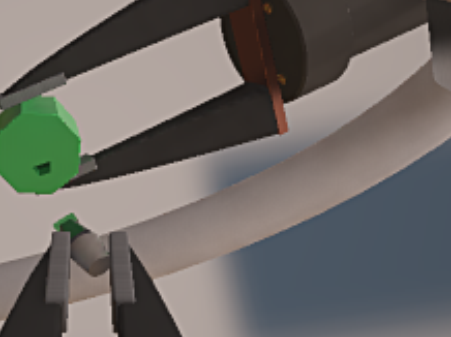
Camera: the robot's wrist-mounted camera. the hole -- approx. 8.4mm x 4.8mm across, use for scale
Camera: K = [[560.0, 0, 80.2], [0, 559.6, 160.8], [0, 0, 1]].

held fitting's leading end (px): (62, 220)
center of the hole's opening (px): (43, 169)
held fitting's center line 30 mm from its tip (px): (90, 254)
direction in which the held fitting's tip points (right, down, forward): [-0.29, -0.22, 0.93]
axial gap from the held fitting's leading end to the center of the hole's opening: 47.9 mm
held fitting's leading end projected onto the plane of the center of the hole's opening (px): (54, 169)
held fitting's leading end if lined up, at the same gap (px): (48, 221)
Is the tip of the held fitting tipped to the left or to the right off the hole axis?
left
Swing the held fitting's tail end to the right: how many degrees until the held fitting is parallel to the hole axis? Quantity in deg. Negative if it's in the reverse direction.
-12
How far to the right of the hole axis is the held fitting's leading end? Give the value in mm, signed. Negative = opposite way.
+4.8
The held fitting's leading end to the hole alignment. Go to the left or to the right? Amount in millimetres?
left, 4.8 mm
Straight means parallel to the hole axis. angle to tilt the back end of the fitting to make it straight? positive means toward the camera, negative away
-6°
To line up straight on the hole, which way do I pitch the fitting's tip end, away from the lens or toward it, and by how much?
Toward the lens, 6°
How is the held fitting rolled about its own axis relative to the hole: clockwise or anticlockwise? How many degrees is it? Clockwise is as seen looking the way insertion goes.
Unclear from this view: somewhere between 5° anticlockwise and 33° anticlockwise. I'd look again from closer, or from another side.
